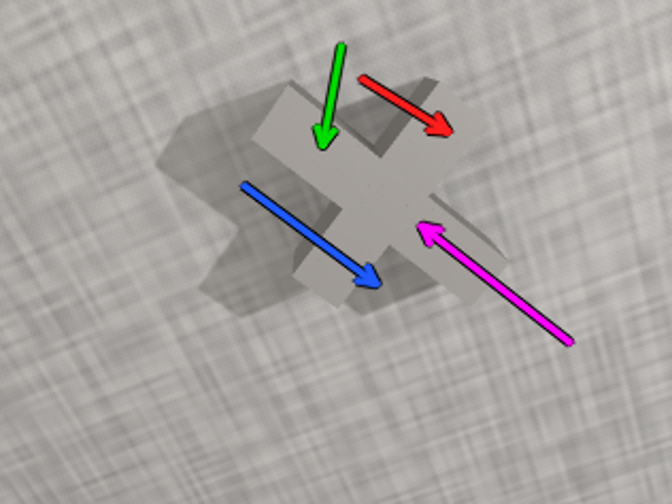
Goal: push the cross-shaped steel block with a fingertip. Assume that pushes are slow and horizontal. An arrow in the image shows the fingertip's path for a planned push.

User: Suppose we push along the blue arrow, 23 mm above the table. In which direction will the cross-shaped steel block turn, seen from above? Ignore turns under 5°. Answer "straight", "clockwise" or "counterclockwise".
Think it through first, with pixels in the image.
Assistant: The push goes from (244, 185) to (376, 284).
In the image, it goes mostly right.
The center of mass is at (381, 193). Projected to the push's height, it's at (383, 198).
The push's line passes below the center of mass.
Pushing right, below the center of mass, turns it counterclockwise.
Answer: counterclockwise
